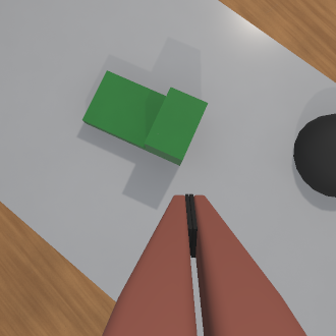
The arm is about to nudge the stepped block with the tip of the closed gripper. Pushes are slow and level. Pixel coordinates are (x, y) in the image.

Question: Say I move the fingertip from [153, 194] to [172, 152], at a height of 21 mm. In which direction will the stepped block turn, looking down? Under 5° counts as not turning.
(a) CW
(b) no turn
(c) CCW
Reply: c
